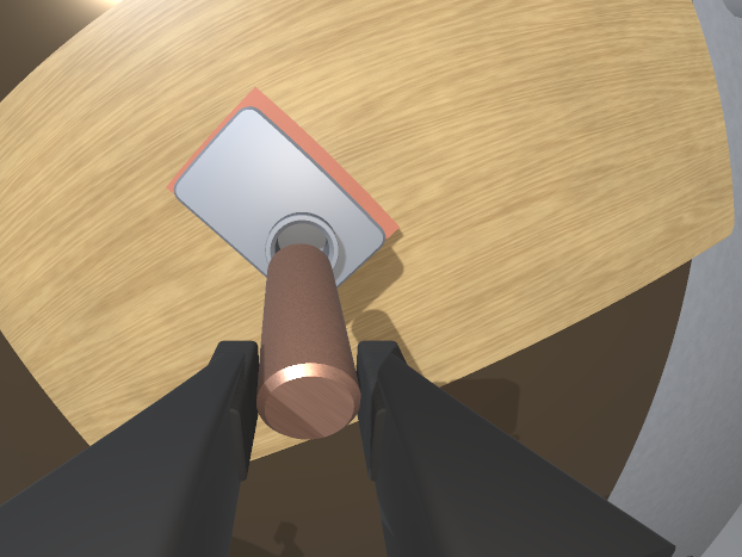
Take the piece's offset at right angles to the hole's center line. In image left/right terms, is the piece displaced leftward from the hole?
Yes

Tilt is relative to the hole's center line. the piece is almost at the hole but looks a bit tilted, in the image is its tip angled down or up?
its tip is angled up.

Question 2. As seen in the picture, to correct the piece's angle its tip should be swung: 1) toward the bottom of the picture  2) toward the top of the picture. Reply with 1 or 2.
1

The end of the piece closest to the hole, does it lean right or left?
It leans left.
